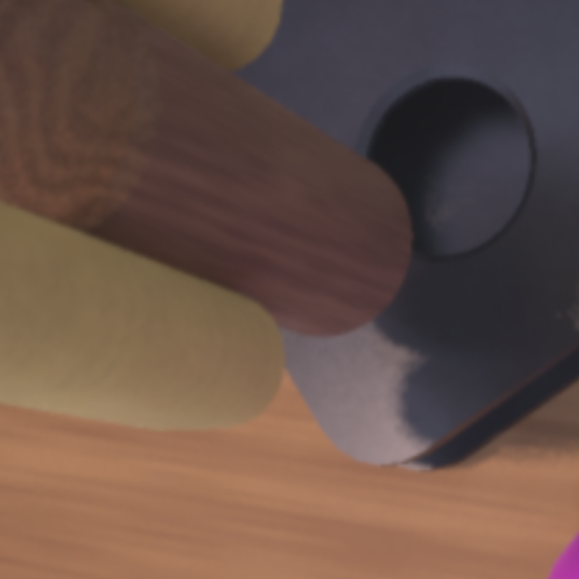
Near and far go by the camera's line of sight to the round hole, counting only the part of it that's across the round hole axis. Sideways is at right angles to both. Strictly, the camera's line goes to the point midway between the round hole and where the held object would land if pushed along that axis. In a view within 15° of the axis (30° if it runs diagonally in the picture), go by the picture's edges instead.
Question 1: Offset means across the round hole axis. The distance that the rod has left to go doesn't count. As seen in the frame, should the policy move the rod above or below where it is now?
Above

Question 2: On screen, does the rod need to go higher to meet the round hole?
Yes

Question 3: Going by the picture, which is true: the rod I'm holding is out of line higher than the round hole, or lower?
lower
